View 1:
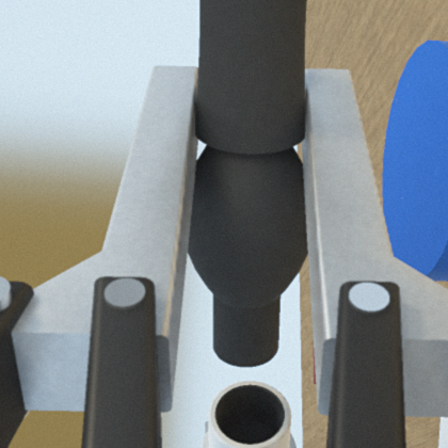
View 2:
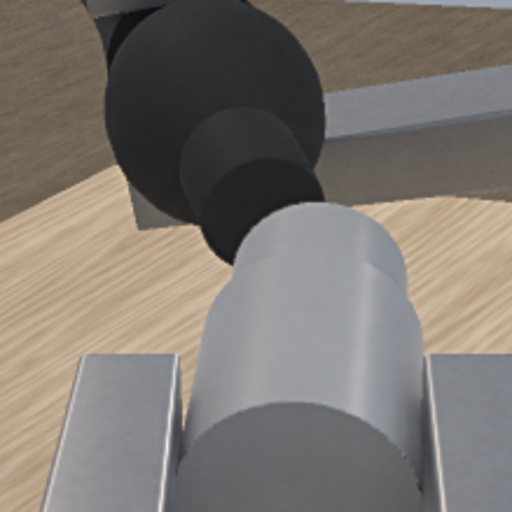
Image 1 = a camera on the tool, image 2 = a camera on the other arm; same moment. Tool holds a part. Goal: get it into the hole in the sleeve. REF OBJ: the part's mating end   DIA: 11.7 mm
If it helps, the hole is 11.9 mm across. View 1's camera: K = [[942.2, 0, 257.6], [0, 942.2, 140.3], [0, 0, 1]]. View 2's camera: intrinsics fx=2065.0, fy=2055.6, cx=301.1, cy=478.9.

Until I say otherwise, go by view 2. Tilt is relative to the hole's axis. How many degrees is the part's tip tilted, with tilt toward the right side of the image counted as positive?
15°

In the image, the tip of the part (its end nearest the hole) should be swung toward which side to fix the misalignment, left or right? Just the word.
left

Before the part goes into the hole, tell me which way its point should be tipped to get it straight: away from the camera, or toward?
Away

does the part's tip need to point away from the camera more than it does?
yes

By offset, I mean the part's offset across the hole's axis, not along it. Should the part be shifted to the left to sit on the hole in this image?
No

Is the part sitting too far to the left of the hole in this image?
Yes
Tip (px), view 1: (245, 348)
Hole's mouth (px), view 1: (249, 413)
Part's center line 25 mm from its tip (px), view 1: (248, 223)
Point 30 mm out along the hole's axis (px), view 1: (252, 302)
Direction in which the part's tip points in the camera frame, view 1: [-0.02, 0.91, 0.40]
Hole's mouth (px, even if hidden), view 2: (320, 279)
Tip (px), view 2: (264, 215)
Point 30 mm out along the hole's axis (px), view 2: (335, 134)
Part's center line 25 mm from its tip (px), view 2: (216, 116)
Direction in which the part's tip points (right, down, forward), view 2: [0.21, 0.51, -0.84]
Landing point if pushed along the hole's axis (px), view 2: (254, 276)
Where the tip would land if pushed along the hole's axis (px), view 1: (244, 388)
